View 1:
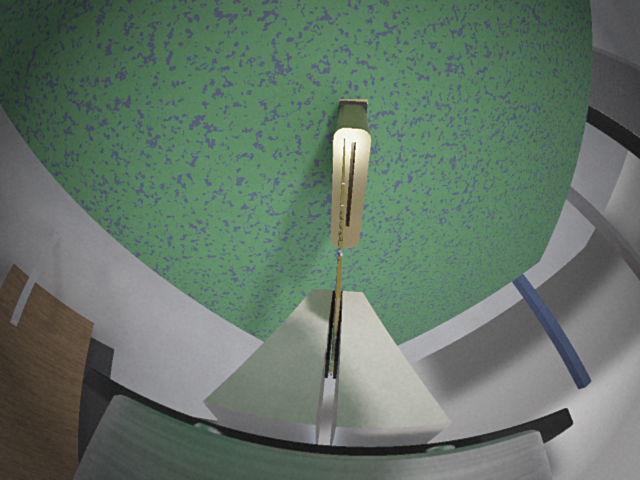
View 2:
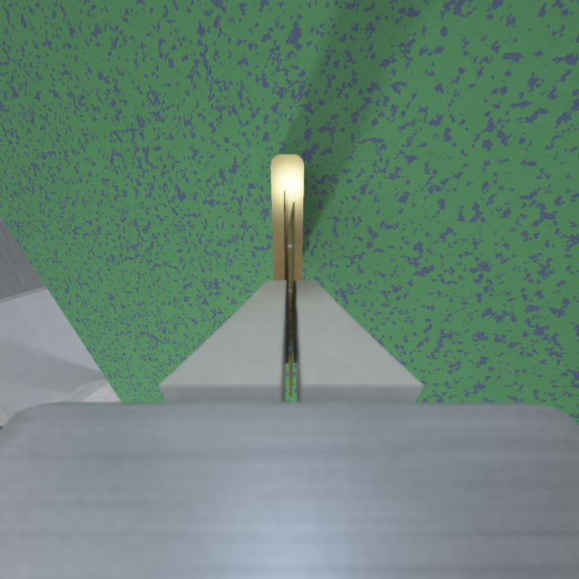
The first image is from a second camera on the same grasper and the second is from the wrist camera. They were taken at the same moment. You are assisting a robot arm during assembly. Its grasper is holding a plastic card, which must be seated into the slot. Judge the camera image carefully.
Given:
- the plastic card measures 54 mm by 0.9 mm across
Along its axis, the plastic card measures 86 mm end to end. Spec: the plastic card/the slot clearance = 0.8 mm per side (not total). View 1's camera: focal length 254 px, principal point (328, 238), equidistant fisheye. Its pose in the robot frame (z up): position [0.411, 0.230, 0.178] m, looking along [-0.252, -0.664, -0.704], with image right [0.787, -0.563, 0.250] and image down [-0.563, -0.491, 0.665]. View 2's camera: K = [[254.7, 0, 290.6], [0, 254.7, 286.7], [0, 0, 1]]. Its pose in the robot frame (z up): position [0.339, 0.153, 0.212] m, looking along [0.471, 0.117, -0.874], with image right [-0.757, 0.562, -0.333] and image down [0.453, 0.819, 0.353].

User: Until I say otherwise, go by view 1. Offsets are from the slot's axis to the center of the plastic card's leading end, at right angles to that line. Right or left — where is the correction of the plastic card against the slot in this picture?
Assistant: Right
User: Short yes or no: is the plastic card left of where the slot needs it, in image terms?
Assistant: Yes
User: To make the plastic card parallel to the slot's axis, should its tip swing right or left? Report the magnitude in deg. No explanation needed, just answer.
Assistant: Right, 1 degree
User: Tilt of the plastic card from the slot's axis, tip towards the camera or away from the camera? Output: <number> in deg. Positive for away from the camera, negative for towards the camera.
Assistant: 0
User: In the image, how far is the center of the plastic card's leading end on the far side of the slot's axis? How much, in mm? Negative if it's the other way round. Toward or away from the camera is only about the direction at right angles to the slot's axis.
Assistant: -5.1
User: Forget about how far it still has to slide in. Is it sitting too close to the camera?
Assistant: Yes
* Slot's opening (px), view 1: (350, 188)
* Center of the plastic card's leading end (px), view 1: (342, 186)
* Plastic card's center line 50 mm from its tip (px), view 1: (338, 257)
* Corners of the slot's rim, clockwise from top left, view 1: (351, 141), (356, 141), (349, 226), (345, 226)
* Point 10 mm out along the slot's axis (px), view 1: (350, 198)
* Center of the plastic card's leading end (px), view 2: (293, 249)
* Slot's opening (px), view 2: (286, 238)
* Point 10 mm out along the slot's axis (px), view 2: (286, 242)
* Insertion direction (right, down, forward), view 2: [0.00, -0.37, 0.93]
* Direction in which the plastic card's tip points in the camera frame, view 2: [0.02, -0.38, 0.92]
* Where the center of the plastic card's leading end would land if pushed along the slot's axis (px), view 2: (293, 246)
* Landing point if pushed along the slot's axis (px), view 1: (342, 180)
